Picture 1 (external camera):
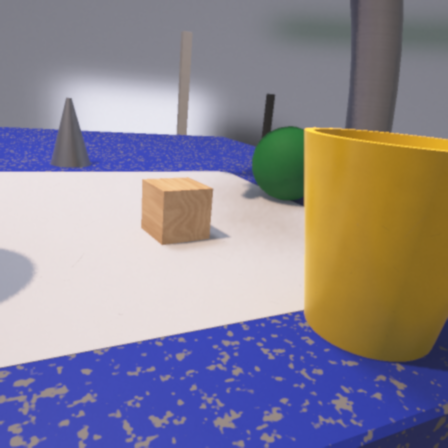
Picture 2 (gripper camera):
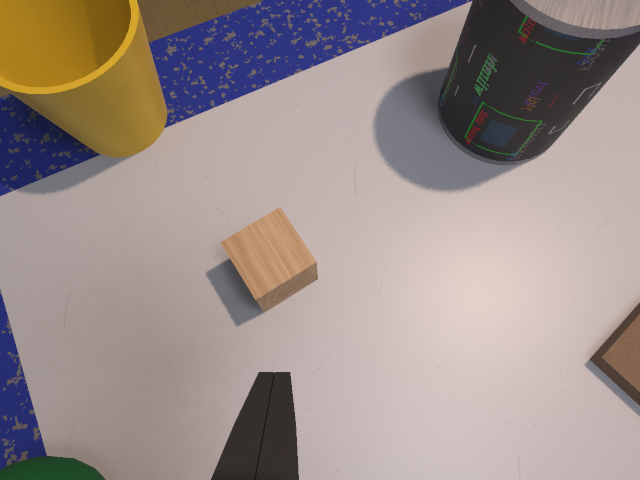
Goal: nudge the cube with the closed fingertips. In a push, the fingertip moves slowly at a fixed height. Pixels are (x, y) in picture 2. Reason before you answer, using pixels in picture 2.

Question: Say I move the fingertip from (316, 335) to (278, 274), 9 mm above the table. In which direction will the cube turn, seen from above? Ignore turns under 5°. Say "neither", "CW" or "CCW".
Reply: Center of mass: (271, 261)
The line of the push goes through the center of mass.
That leaves almost no lever to turn it.
Answer: neither
